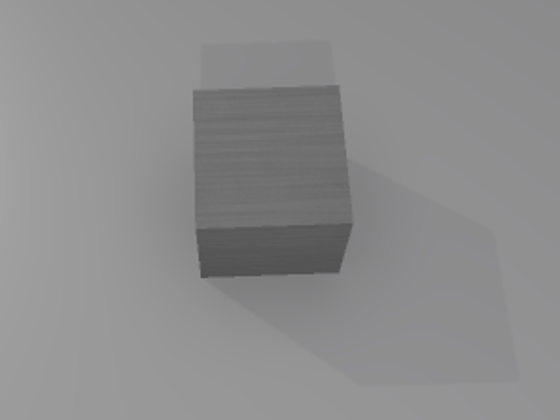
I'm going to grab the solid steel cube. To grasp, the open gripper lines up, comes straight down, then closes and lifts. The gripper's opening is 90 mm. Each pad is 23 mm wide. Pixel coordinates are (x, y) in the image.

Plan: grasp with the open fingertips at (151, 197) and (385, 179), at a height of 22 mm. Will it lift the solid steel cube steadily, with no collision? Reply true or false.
true
